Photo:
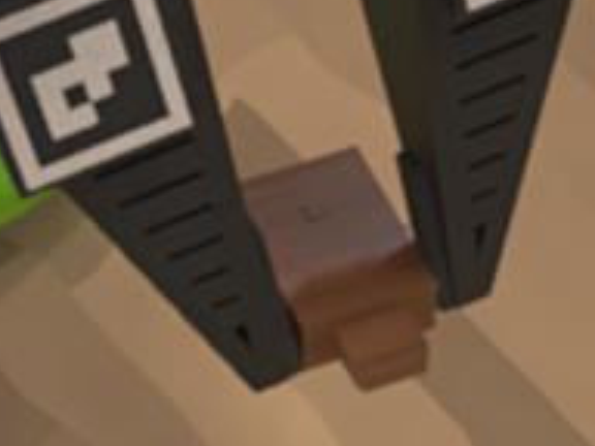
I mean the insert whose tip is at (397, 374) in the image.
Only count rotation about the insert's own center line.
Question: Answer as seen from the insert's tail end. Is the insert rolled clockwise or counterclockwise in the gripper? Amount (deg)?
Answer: 7 deg counterclockwise

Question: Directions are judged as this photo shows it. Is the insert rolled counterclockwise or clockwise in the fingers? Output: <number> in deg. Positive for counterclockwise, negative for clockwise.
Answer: -7

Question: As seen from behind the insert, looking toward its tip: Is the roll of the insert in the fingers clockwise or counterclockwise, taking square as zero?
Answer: Counterclockwise
